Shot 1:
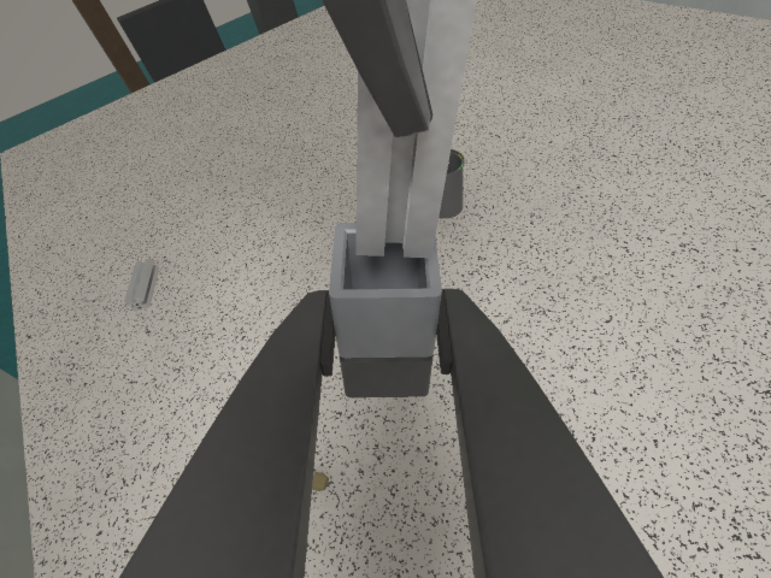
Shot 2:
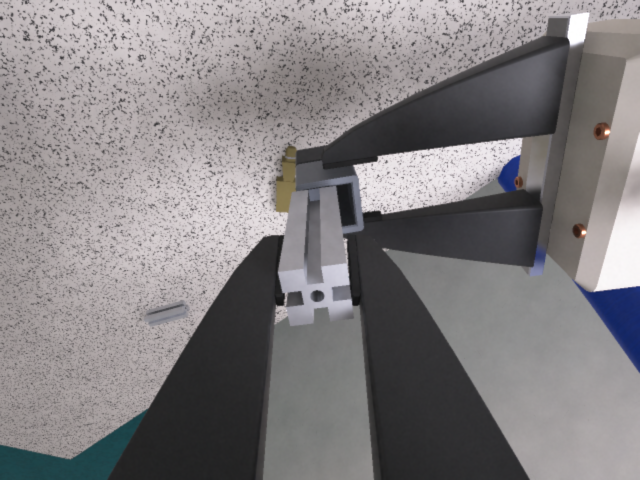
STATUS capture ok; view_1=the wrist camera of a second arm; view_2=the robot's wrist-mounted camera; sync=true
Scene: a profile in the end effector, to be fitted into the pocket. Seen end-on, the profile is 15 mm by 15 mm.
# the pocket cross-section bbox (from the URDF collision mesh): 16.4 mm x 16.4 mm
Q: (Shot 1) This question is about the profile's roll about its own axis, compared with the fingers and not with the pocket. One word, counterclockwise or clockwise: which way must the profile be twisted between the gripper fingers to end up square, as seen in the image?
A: clockwise
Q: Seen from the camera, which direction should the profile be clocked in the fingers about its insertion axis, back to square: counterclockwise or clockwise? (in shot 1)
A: clockwise
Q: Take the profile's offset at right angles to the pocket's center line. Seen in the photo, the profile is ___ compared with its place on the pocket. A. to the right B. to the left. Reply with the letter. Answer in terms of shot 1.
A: A
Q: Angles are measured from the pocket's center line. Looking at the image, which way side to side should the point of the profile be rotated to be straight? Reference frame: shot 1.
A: Right
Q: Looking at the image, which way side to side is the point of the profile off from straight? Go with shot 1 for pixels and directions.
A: Left
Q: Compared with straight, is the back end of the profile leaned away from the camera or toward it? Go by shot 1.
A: Away from the camera
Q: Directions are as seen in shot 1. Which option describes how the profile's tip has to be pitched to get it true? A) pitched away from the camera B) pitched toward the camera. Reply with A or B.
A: A
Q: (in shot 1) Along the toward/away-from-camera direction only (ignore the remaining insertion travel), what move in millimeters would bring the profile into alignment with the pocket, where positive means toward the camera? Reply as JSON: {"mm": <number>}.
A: {"mm": 5}
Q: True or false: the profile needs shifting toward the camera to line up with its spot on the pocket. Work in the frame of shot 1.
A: True
